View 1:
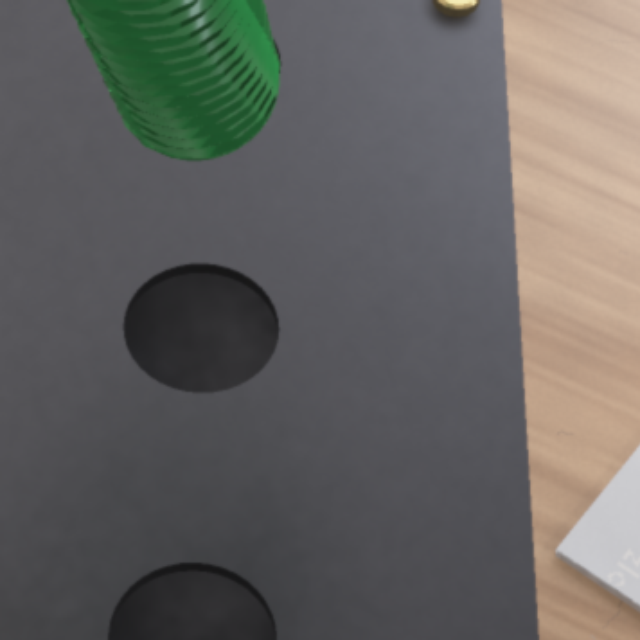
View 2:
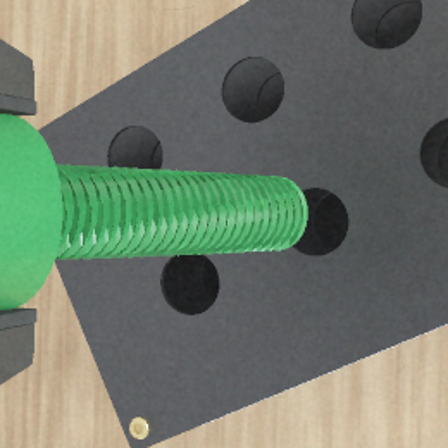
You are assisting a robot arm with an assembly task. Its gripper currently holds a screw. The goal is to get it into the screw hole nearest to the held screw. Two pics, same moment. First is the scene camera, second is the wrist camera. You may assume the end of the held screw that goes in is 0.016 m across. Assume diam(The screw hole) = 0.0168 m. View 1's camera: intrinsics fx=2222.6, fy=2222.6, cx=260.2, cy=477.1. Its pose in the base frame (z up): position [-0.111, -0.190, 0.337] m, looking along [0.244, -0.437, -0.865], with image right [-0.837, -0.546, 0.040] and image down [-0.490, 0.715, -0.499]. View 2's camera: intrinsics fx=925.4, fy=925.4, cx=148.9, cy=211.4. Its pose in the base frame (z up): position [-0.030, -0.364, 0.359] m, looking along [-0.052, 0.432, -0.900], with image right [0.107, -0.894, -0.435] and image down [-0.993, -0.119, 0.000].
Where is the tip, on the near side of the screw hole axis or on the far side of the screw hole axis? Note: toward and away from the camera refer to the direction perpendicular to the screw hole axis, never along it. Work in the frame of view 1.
far side
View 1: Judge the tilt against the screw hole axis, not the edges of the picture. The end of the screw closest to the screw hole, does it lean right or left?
It leans right.
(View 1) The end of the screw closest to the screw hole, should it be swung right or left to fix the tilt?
It should be swung left.
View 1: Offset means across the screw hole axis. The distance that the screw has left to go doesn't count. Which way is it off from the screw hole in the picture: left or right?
Left
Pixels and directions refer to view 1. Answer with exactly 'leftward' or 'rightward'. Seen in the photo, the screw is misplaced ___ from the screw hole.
leftward
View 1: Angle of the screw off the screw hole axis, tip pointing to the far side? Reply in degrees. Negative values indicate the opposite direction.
18
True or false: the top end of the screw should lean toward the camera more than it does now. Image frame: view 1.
False
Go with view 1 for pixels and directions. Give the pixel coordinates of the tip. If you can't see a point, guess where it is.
(199, 85)
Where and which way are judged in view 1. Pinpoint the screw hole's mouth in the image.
(201, 327)
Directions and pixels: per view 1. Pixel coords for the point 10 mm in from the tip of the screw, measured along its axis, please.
(183, 42)
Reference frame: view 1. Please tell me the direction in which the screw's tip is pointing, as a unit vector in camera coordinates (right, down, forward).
[0.12, 0.21, 0.97]
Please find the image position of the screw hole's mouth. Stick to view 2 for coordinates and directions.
(314, 222)
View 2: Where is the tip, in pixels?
(278, 213)
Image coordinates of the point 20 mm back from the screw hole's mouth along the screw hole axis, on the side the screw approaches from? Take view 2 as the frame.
(290, 222)
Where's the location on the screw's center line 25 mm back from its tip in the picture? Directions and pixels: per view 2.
(197, 213)
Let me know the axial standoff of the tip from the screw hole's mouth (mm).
36
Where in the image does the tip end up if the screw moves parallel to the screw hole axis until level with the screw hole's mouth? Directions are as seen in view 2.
(324, 213)
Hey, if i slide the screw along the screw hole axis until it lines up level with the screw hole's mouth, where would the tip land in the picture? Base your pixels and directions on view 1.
(193, 302)
